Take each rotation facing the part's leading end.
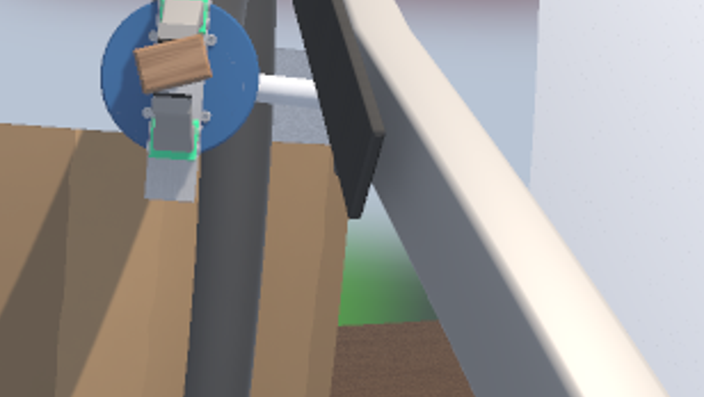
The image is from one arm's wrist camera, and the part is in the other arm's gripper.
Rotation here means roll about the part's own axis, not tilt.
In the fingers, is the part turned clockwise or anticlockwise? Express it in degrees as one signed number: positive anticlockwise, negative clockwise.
17.7
